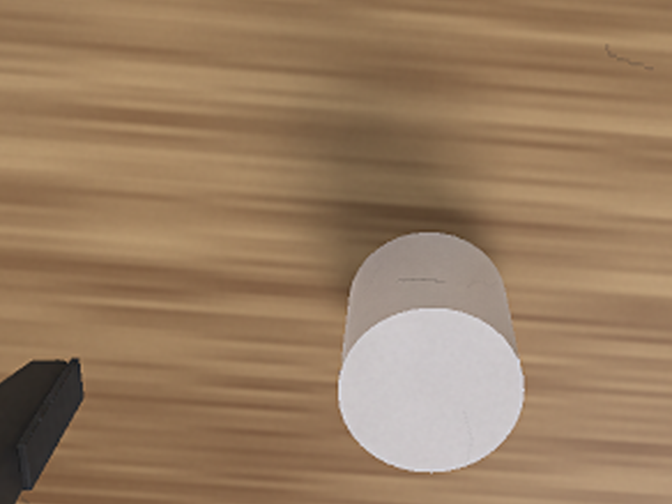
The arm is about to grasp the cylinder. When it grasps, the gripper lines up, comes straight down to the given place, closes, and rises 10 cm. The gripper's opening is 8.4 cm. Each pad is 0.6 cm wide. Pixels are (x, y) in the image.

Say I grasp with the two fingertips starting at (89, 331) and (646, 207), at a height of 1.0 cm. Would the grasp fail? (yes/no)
yes
